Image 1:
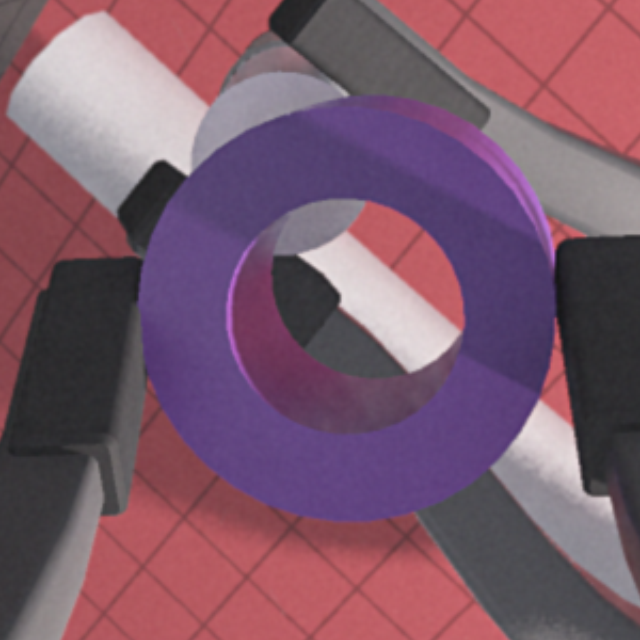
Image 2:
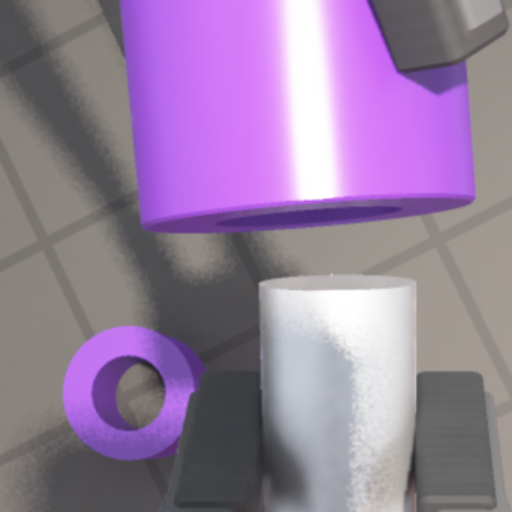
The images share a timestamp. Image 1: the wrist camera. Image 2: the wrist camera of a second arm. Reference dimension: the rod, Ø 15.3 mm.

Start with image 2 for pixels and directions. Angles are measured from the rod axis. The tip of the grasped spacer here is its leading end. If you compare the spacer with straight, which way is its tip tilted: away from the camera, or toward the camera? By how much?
Toward the camera, 7.1 degrees
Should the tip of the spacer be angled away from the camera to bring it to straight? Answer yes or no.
yes
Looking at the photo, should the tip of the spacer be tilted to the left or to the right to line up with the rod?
To the left.
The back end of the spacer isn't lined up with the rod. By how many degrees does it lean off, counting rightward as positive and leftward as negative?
-3.9°
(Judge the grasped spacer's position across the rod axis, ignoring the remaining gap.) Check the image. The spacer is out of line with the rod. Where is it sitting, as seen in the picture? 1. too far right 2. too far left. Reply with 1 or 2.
2
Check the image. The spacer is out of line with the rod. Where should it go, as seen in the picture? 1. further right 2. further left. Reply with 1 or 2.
1
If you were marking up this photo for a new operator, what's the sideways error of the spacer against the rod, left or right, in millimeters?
Left, 2.5 mm
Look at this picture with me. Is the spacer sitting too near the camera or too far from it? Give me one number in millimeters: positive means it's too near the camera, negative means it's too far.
+10.9 mm
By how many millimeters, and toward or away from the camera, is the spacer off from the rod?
10.9 mm toward the camera.
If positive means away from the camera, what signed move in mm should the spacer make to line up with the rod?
+10.9 mm
